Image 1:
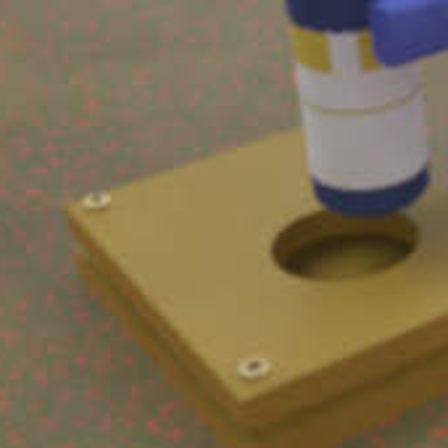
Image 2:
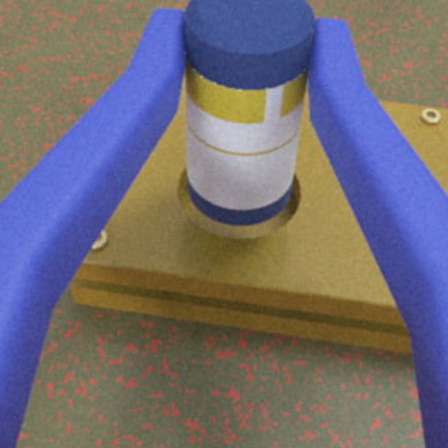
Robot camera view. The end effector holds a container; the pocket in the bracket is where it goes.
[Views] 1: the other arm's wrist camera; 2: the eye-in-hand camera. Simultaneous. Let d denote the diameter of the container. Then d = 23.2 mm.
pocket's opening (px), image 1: [345, 241]
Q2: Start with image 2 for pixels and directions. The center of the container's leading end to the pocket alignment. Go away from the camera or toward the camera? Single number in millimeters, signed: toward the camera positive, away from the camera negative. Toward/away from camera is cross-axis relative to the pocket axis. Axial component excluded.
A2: -7.6
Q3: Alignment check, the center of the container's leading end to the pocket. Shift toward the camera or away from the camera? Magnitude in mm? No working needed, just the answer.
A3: away, 7.6 mm
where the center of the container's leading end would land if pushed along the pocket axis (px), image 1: [376, 227]
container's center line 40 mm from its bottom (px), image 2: [247, 48]
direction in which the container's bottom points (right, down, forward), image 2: [-0.04, 0.74, 0.68]
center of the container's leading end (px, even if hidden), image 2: [238, 190]
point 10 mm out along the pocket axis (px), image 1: [339, 198]
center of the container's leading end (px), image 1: [372, 193]
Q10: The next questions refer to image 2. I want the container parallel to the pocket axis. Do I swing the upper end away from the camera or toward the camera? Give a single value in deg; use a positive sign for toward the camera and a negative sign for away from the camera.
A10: 0
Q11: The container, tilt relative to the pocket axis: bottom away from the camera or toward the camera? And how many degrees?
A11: 0 degrees
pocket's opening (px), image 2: [239, 188]
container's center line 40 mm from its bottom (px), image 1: [350, 8]
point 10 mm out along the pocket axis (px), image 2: [241, 160]
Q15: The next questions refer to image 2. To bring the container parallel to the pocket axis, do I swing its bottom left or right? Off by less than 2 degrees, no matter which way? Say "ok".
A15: ok
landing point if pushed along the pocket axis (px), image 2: [237, 213]
